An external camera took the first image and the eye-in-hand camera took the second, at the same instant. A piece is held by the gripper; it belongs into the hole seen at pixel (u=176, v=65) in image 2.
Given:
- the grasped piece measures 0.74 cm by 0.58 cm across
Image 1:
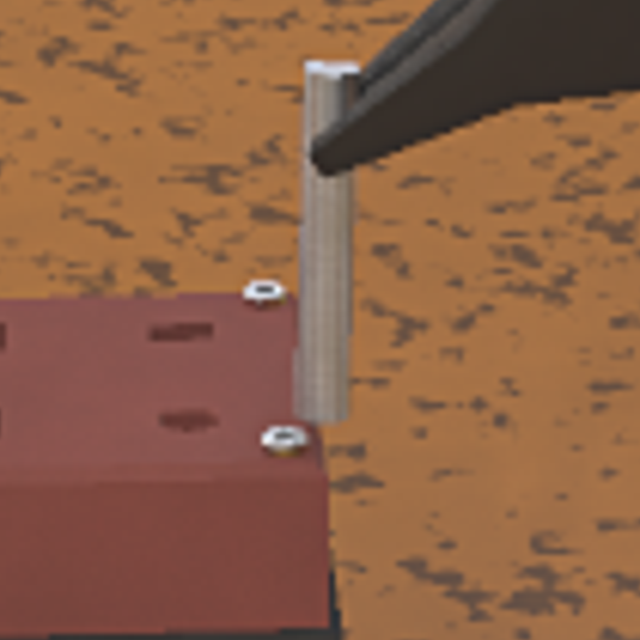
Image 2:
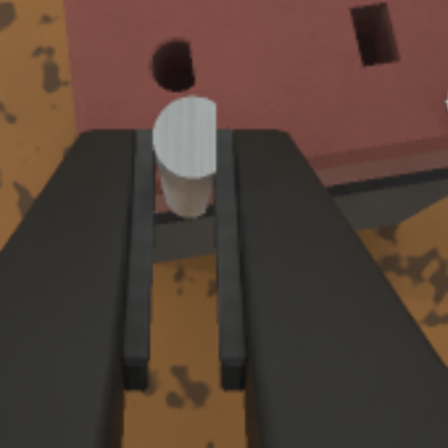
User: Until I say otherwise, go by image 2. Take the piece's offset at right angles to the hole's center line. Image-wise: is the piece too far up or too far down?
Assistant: Too far down
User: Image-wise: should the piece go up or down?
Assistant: Up
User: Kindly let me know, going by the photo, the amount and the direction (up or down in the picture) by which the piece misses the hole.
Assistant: Down, 18 mm
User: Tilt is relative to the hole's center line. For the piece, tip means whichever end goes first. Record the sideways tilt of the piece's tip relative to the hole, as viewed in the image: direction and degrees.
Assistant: Left, 3°
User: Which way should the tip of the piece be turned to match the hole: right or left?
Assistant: Right
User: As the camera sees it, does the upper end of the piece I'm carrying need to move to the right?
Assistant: No
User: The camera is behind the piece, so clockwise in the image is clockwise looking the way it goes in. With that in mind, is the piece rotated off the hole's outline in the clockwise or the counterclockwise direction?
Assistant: It's rotated off in the clockwise direction.
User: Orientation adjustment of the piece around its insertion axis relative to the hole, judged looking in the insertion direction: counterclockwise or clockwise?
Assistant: counterclockwise
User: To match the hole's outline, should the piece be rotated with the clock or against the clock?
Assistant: against
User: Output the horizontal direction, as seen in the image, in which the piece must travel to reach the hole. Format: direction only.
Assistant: left
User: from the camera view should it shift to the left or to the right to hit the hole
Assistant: to the left
